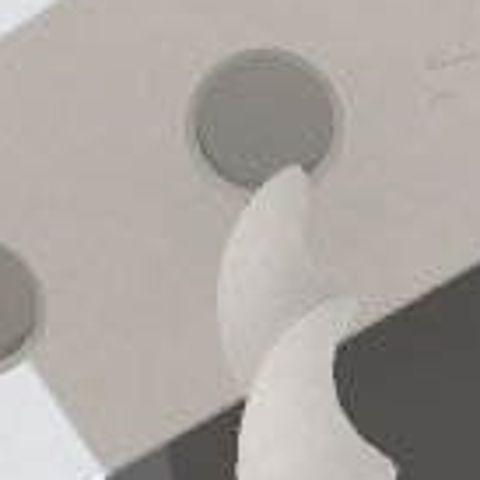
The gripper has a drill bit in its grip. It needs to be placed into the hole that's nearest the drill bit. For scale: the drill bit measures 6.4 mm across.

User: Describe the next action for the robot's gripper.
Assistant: Tilt the drill bit's rear end 5.0 degrees to the left and 4.4 degrees nearer to the camera, pivoting on its leading end. Shift the drill bit 0.6 mm to the left and 3.6 mm nearer to the camera. Then push it straight in.
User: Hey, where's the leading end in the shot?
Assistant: [271, 221]
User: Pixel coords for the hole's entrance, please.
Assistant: [264, 127]
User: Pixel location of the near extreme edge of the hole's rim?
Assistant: [267, 58]
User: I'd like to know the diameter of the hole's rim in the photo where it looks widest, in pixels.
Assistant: 139
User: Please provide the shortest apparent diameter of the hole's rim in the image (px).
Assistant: 135
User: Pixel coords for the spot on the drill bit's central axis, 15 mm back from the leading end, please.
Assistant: [294, 353]
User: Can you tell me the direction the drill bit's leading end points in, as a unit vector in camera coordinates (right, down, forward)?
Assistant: [0.00, -0.54, 0.84]
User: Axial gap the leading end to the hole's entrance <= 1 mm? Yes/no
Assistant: No
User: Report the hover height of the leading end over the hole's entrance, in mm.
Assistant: 3.9
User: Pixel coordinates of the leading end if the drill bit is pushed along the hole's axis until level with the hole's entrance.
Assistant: [272, 197]
